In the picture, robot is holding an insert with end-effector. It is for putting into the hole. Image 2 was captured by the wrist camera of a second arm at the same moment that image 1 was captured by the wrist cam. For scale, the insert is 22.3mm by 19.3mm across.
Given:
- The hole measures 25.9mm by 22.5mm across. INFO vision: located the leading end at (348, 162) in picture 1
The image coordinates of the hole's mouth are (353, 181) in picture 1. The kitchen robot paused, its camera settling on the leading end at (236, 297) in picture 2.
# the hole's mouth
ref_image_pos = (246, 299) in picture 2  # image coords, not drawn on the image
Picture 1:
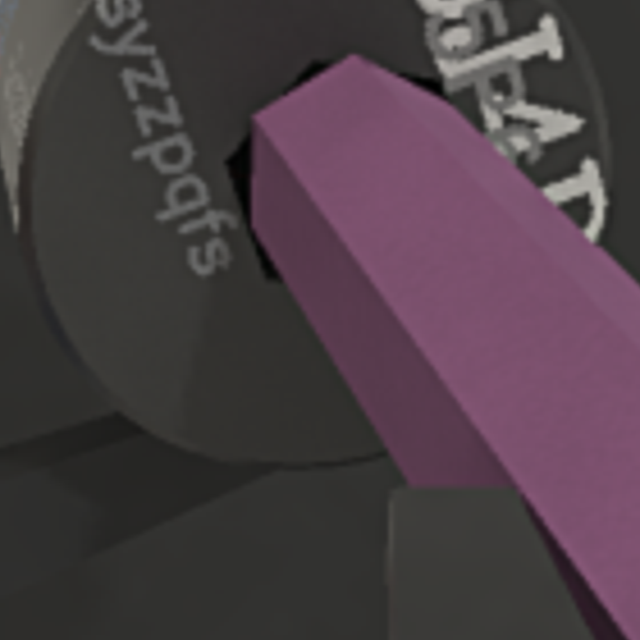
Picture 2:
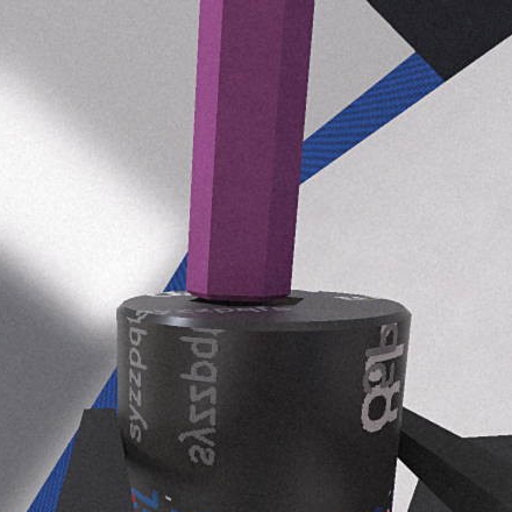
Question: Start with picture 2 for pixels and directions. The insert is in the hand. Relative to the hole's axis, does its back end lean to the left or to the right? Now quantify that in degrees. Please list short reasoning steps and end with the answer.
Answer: Leading end at (236, 297)
50 mm back along its center line: (252, 53)
If it were straight, that would be at (244, 51)
The difference has a component of 7.6 px to the right
At about 5.15 px/mm, that's 7.6 / 5.15 = 1.5 mm
Its back end leans asin(1.5 / 50) = 2° that way, so its leading end points to the left
Answer: right, 2°

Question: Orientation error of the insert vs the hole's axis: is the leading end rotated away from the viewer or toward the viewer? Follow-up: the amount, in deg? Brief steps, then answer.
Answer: Leading end at (236, 297)
50 mm back along its center line: (252, 53)
If it were straight, that would be at (244, 51)
The difference has a component of 2.3 px away from the viewer
At about 1.51 px/mm, that's 2.3 / 1.51 = 1.5 mm
Its back end leans asin(1.5 / 50) = 2° that way, so its leading end points toward the viewer
Answer: toward, 2°

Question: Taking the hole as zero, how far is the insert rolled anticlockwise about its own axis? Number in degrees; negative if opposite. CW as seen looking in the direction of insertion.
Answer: -19

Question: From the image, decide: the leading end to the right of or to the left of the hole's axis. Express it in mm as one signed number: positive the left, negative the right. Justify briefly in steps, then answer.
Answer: Leading end at (236, 297), hole at (246, 299)
Gap along the axis ≈ 0.6 mm
Pushed straight in, it lands at (236, 299)
Its miss has a component of 9.9 px to the left
Scale that way ≈ 4.69 px/mm
Offset = 9.9 / 4.69 = 2.1 mm
Answer: 2.1
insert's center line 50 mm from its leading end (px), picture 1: (511, 364)
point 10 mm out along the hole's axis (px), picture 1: (376, 211)
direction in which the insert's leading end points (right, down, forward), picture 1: [-0.13, -0.33, 0.93]
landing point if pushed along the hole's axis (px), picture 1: (347, 160)
